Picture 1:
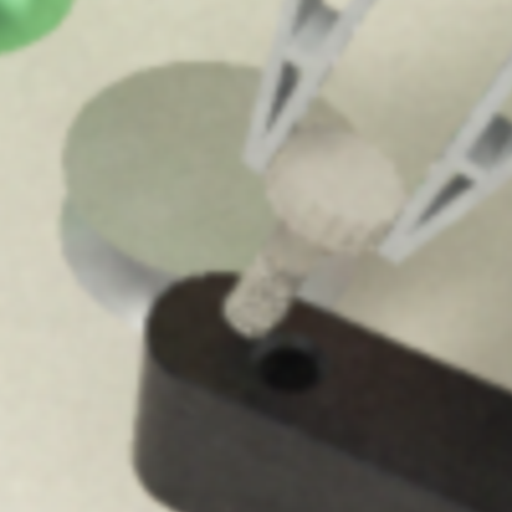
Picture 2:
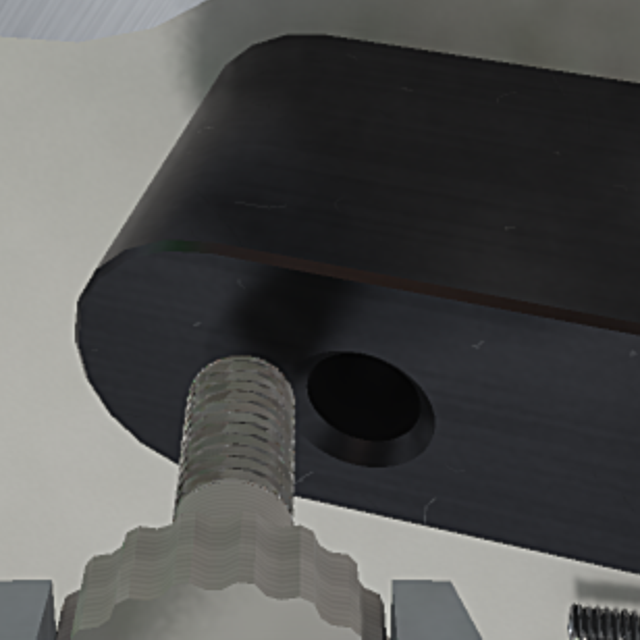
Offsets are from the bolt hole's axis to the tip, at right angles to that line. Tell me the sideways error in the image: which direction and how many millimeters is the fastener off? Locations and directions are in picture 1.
Left, 7.0 mm
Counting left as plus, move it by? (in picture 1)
-7.0 mm
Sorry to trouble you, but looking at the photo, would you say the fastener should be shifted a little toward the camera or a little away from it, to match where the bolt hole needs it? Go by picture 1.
toward
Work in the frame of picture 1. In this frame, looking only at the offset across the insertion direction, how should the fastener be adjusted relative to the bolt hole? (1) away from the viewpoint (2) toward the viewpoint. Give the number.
2
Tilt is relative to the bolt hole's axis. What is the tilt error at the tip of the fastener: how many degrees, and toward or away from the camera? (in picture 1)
6° toward the camera
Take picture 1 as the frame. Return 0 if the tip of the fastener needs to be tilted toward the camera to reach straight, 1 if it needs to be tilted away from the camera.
1
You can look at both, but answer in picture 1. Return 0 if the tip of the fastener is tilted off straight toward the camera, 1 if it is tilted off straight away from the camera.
0
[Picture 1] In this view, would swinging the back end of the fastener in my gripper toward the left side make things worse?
No
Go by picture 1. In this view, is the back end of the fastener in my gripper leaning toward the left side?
No
